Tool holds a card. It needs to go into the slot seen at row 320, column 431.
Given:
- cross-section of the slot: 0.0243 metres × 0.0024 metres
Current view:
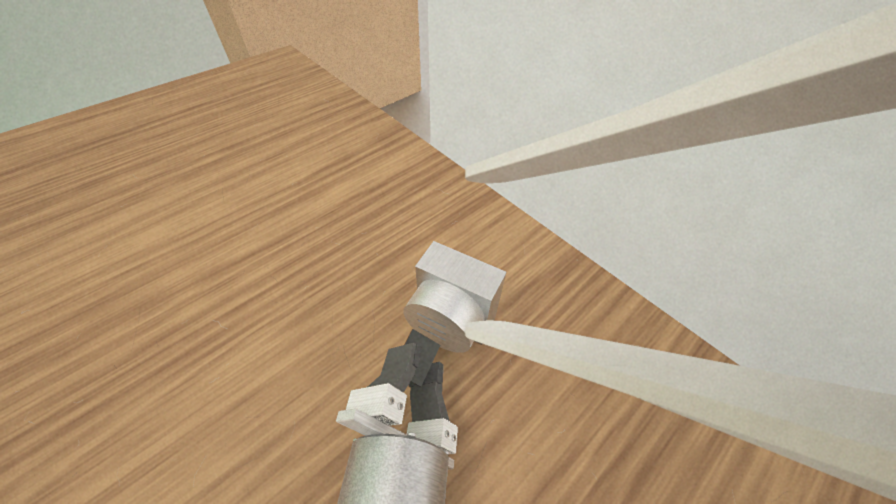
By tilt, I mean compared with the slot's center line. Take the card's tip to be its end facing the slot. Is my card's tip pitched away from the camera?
No.

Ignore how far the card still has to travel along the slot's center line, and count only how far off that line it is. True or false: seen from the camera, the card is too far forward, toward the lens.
False

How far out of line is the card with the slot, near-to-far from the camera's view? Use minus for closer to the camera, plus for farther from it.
+5.7 mm

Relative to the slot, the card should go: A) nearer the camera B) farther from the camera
A

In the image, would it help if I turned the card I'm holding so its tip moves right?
Yes

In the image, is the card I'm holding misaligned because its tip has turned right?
No

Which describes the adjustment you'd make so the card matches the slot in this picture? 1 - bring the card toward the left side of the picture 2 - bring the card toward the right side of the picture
1
